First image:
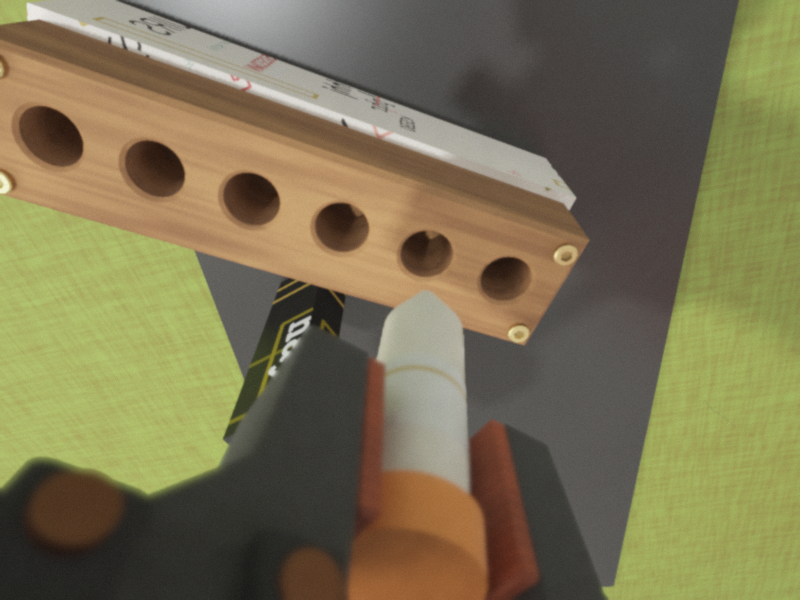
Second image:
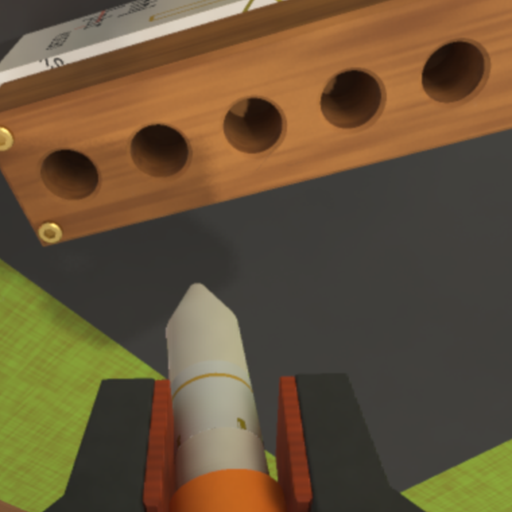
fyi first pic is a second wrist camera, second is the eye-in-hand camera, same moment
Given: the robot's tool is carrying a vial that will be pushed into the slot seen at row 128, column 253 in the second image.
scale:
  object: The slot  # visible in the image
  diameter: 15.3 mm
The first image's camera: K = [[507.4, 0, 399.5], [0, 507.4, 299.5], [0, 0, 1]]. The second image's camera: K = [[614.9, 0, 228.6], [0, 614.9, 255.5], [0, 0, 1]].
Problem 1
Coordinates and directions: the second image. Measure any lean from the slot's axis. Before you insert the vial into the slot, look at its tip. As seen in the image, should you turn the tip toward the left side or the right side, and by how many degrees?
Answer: The right side, 6.0 degrees
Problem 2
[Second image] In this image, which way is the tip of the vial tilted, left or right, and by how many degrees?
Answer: Left, 6.0 degrees
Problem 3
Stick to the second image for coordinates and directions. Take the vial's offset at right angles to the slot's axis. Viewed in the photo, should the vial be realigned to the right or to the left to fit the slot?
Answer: Right
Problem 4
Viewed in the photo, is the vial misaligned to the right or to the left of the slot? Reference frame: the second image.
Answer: Left
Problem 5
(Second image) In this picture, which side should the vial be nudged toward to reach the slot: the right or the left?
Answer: It should be nudged toward the right.
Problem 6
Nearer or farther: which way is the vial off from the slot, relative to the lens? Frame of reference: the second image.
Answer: Farther
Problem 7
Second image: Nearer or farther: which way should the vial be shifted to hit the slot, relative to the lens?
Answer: Nearer
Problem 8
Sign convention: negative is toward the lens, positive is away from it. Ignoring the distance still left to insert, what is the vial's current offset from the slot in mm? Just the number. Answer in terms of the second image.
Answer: 17
